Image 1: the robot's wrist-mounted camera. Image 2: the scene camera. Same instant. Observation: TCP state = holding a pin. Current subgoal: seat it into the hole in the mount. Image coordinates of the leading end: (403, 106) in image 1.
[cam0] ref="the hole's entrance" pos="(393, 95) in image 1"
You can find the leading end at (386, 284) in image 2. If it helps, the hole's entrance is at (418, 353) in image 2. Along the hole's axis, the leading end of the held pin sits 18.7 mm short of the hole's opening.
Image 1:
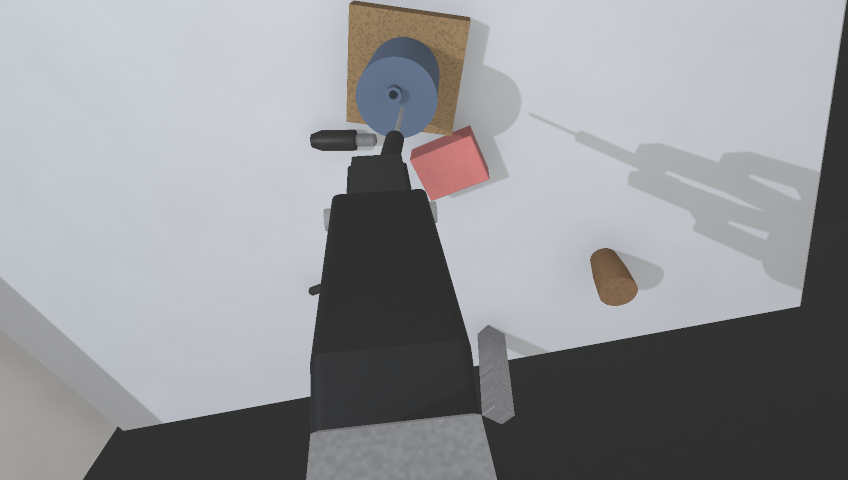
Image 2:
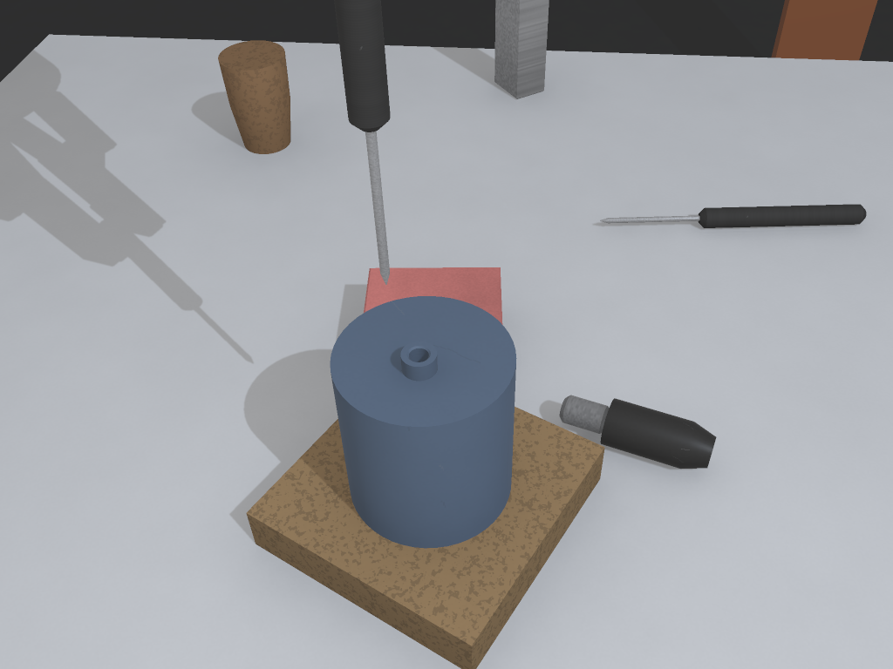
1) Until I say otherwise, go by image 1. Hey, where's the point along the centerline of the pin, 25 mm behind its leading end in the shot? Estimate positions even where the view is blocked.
(398, 125)
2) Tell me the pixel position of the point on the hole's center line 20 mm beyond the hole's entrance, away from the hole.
(389, 108)
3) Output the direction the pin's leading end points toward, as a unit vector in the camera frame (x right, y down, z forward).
[0.05, -0.57, 0.82]
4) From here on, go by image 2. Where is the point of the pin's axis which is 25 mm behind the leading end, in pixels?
(376, 186)
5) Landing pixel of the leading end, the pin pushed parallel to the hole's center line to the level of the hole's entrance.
(392, 346)
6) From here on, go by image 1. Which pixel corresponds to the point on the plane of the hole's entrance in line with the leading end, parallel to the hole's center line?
(406, 94)
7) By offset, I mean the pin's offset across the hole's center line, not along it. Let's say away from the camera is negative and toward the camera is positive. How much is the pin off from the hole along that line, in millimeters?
+3 mm
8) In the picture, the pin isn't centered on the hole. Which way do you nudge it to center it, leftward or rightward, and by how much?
Leftward, 6 mm
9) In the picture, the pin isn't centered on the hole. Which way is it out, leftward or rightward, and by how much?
Rightward, 6 mm
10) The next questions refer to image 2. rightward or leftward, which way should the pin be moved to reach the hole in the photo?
rightward
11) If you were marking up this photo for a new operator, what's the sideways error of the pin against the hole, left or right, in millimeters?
Left, 6 mm
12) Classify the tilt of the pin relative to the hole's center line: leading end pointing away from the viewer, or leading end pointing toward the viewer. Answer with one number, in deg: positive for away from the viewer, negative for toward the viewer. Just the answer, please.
0
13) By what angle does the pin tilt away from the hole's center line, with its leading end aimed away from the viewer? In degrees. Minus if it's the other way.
0
